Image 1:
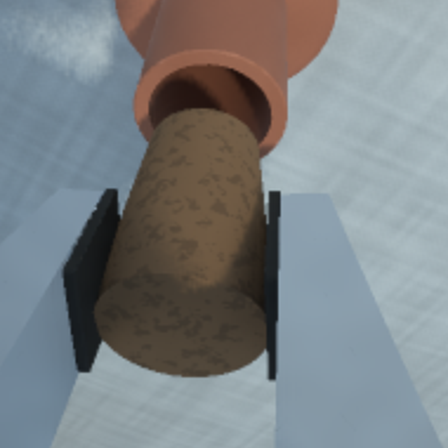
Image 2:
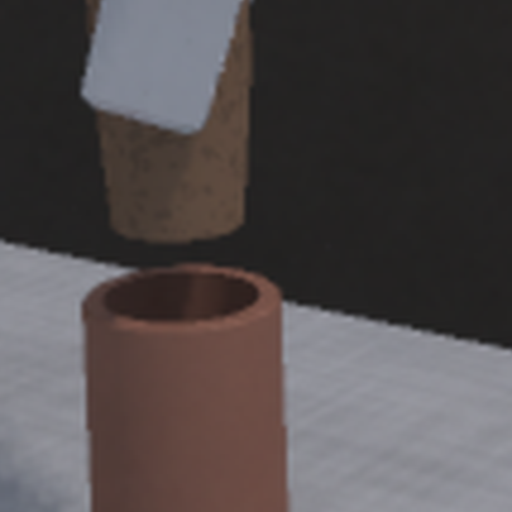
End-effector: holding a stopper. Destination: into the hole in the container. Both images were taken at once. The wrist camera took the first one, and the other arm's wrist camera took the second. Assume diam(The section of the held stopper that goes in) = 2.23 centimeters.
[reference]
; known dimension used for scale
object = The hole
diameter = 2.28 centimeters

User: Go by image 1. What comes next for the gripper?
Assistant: It's lined up and straight, so push it straight in.

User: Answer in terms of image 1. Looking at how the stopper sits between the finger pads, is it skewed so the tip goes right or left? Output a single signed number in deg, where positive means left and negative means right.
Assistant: 0
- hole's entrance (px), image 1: (209, 115)
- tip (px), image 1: (204, 151)
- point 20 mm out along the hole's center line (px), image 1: (200, 185)
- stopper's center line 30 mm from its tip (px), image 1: (187, 278)
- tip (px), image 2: (177, 221)
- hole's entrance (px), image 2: (181, 296)
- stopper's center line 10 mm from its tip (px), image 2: (174, 153)
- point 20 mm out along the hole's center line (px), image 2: (175, 158)
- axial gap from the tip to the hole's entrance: 10.8 mm
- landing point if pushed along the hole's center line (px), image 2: (180, 295)
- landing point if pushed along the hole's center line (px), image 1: (209, 115)

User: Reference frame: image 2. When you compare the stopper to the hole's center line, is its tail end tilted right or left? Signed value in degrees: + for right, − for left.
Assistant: 0

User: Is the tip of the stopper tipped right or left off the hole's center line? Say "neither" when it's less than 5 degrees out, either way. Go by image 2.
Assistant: neither
